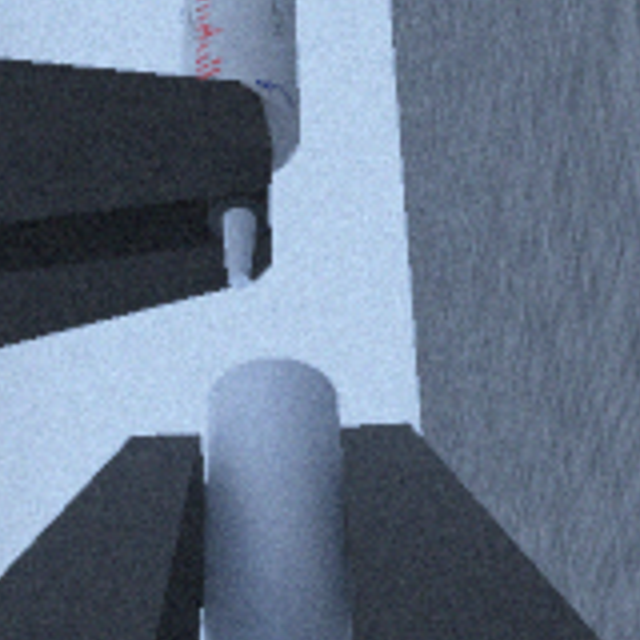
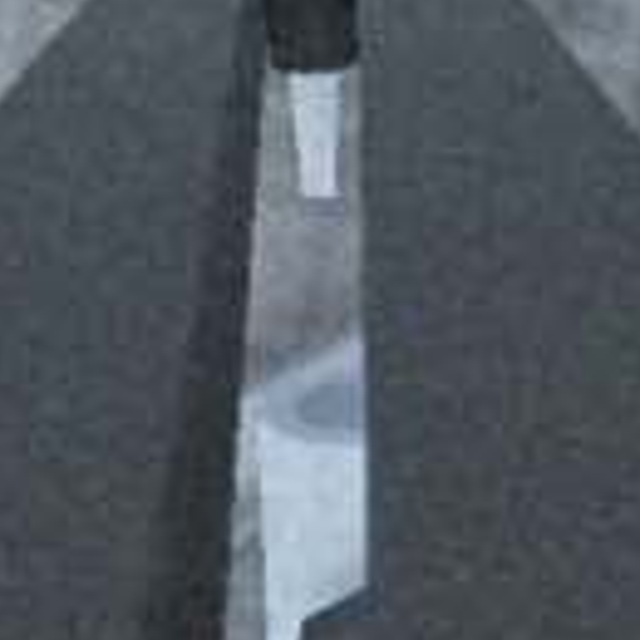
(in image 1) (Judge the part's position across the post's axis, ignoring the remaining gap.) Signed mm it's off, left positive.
-2.7 mm

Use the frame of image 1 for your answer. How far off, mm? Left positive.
-2.7 mm

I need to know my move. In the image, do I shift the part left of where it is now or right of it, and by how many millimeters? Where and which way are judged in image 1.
Left of it, 2.7 mm

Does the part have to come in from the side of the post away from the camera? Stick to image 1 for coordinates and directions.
No

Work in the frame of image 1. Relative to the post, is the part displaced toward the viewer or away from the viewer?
Toward the viewer

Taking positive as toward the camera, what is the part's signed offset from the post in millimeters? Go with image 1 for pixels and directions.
+0.7 mm
